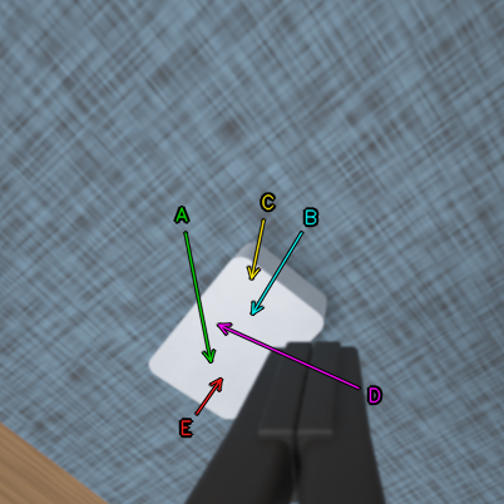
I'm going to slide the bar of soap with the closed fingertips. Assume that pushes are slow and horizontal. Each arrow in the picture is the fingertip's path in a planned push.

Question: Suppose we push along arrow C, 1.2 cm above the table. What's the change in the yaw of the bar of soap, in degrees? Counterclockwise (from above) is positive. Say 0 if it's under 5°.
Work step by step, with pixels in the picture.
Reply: The push goes from (263, 219) to (251, 278).
In the picture, it goes mostly down.
The center of mass is at (240, 333).
The push's line passes through the center of mass.
Pushing down, through the center of mass, slides it with almost no turn.
Answer: 0
